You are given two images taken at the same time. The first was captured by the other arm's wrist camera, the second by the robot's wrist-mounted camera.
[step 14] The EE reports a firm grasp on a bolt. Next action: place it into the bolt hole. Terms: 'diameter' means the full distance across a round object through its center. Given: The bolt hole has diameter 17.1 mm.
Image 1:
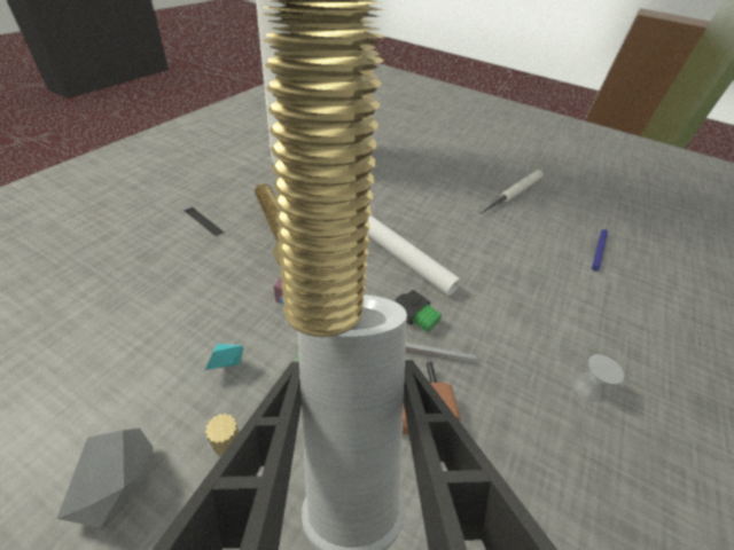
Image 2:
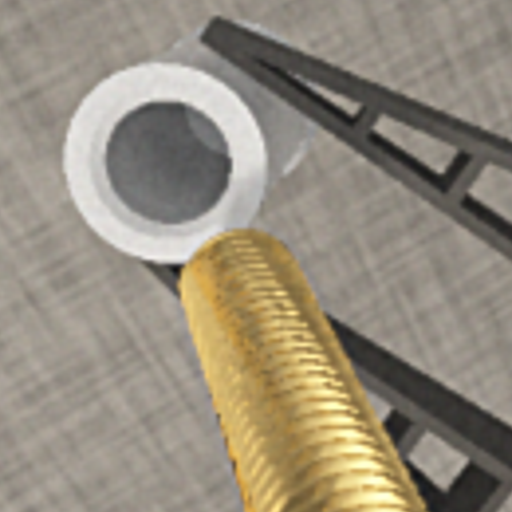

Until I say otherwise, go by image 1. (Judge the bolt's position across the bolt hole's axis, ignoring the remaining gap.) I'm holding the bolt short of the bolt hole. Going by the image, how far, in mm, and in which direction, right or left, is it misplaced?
6.2 mm, left
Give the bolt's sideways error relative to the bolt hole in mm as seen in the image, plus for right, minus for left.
-6.2 mm
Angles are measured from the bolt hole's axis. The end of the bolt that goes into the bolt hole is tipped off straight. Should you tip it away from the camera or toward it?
toward
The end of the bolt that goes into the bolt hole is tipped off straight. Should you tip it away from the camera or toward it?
toward
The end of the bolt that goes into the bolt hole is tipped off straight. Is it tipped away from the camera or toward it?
away
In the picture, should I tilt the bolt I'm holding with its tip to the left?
No
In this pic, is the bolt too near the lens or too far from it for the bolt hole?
Too near
